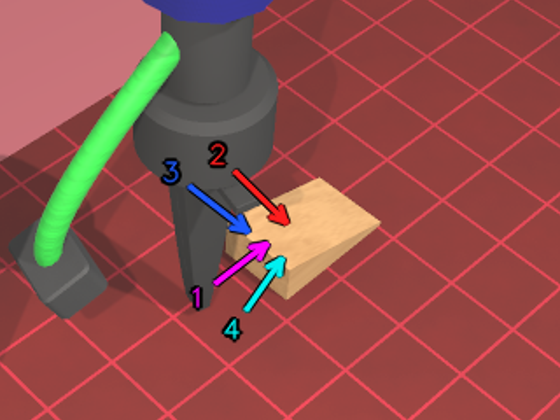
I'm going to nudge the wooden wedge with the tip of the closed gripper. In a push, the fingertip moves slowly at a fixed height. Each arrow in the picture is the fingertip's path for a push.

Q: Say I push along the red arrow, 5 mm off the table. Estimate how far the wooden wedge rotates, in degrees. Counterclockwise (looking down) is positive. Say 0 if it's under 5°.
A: -14
